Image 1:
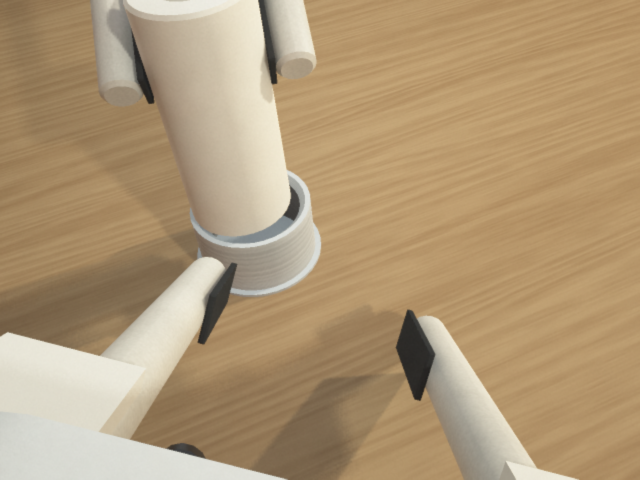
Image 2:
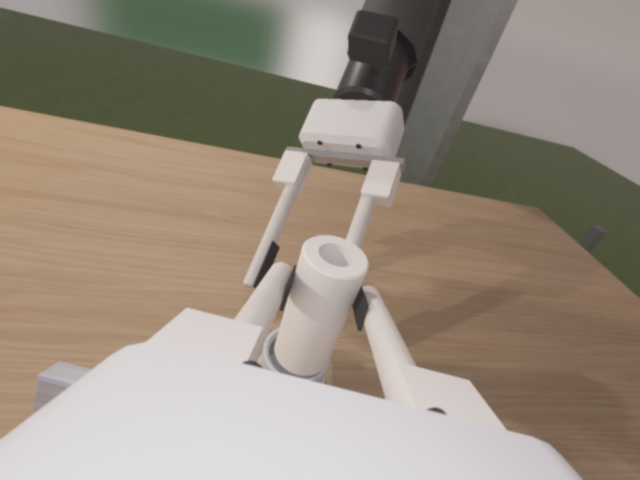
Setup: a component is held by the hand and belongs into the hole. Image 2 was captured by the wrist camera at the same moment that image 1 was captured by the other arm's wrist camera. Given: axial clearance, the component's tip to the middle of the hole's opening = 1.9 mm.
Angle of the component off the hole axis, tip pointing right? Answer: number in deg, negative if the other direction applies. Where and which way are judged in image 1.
1.0

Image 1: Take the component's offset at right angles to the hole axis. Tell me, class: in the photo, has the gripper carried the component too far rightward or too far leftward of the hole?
It has carried it too far leftward.

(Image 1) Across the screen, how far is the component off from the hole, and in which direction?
2.6 mm to the left
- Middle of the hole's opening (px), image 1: (250, 203)
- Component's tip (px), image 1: (241, 200)
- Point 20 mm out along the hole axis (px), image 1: (240, 157)
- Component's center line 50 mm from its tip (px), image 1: (209, 72)
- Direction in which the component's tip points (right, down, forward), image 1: [0.09, 0.68, 0.73]
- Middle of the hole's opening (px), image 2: (297, 351)
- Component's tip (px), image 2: (302, 350)
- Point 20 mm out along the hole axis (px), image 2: (304, 330)
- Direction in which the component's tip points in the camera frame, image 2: [-0.26, 0.79, 0.56]
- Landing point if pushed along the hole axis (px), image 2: (301, 352)
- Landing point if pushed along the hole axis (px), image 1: (242, 204)

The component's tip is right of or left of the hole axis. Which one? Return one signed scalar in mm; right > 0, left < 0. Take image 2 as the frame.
2.7

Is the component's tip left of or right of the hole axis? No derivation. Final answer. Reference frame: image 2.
Right

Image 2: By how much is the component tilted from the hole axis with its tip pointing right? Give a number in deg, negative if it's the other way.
-0.9

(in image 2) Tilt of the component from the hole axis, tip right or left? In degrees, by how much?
Left, 0.9°
